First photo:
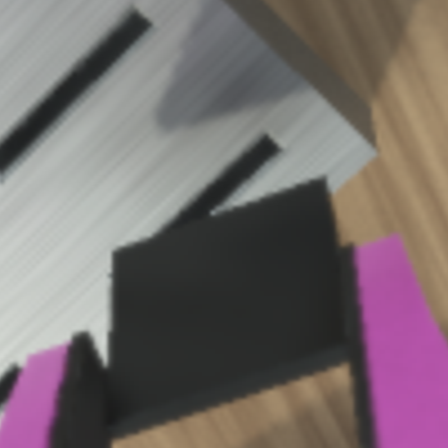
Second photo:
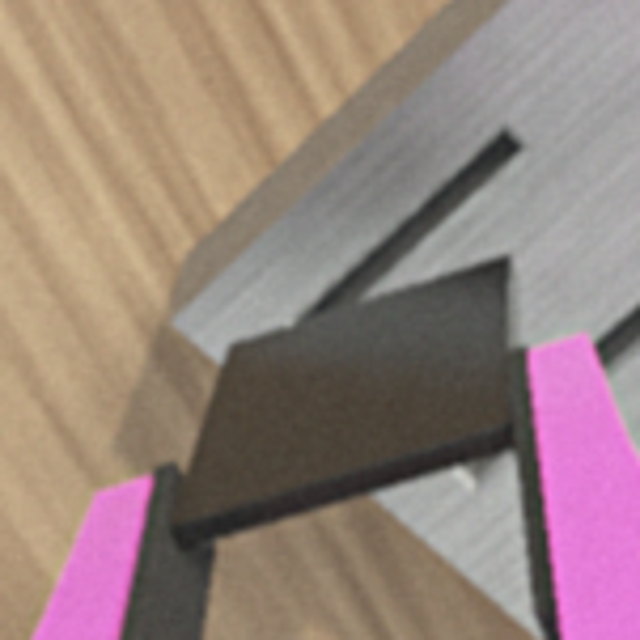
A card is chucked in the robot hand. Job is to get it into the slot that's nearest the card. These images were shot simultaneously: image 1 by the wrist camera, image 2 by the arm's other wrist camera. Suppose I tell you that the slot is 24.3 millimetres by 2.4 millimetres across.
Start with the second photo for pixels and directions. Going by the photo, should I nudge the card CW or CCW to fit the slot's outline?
Nudge it 24° CCW.
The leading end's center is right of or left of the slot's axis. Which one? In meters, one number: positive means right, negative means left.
-0.0029
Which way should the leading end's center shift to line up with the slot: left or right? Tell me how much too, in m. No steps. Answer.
Right, 0.0029 m
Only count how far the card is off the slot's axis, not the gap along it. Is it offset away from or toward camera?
Away
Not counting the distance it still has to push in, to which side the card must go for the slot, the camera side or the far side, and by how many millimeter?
To the camera side, 2.8 mm.
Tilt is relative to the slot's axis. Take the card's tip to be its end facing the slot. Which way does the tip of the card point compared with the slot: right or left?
Right
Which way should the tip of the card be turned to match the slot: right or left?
Left
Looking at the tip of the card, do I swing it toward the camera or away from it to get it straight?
Toward
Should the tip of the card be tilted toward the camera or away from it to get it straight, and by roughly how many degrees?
Toward the camera, 4°
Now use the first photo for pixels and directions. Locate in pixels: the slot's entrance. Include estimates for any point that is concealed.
(196, 214)
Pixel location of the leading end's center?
(220, 220)
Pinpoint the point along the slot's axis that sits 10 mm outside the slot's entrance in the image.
(192, 254)
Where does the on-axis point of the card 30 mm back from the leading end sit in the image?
(233, 379)
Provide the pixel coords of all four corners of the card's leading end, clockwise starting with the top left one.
(112, 249), (324, 174), (330, 190), (120, 264)
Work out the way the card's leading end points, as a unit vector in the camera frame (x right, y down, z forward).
[-0.05, -0.53, 0.85]
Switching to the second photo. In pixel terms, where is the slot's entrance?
(407, 240)
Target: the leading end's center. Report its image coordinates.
(371, 309)
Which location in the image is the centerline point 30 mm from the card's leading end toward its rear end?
(342, 476)
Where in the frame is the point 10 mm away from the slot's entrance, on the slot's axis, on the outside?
(408, 291)
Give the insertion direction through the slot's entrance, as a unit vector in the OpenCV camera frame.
[0.00, -0.49, 0.87]
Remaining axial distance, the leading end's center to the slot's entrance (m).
0.0074 m
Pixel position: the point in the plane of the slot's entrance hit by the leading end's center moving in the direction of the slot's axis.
(372, 271)
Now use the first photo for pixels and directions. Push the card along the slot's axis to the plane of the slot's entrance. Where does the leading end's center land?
(222, 191)
